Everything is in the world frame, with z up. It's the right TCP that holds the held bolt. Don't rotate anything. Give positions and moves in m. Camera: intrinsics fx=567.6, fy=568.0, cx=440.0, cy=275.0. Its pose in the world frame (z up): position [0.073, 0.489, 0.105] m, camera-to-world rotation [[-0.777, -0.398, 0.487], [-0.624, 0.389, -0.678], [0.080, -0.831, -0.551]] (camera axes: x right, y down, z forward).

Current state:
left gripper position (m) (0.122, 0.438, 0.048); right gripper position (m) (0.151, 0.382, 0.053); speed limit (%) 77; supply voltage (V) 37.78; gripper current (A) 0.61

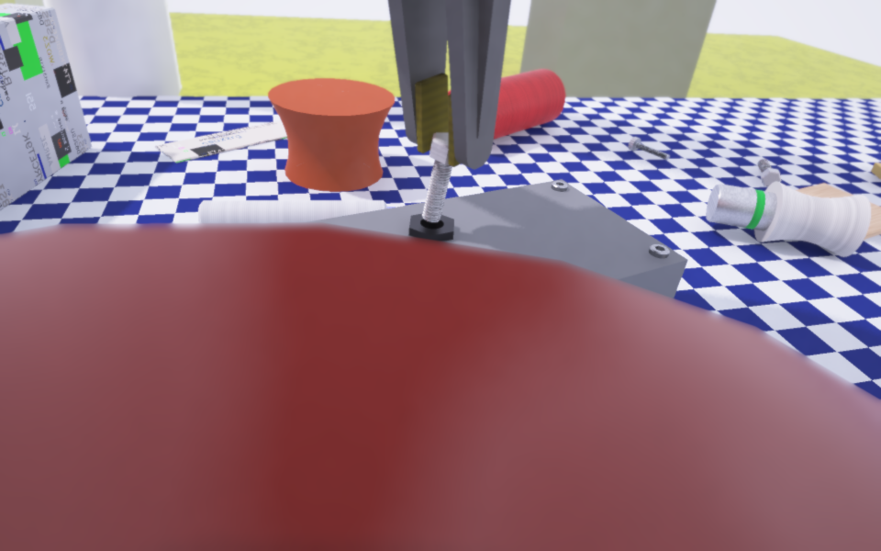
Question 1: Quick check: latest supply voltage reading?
37.78 V
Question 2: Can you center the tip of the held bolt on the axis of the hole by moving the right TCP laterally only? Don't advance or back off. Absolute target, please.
(0.151, 0.381, 0.053)
